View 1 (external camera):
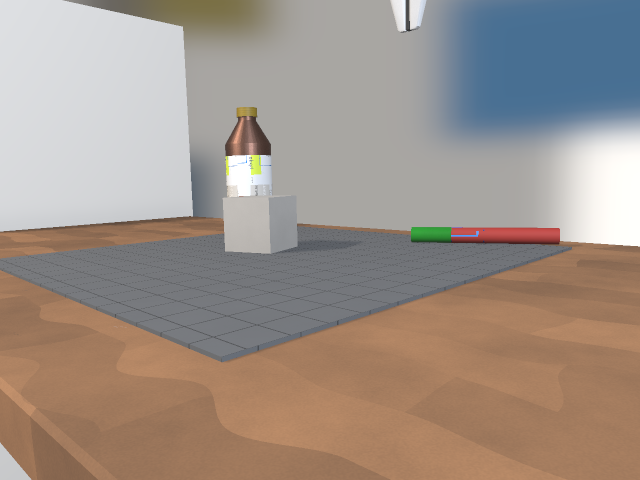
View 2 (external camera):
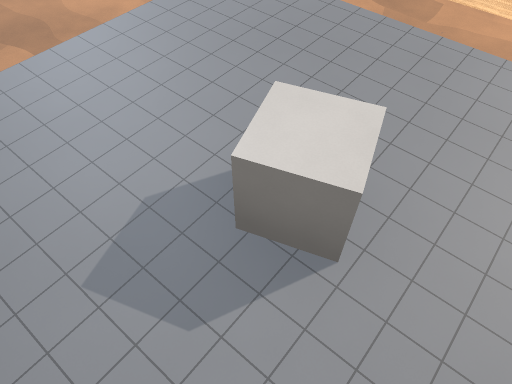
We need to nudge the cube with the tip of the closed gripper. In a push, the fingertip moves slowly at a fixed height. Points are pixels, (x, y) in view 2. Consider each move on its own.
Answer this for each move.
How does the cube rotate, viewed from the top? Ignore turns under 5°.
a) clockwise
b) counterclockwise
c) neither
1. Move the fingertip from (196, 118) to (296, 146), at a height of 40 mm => c
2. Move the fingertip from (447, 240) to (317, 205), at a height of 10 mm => a
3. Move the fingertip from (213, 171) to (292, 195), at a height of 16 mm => b
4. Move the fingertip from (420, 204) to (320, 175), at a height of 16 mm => b
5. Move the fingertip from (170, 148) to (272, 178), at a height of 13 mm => c
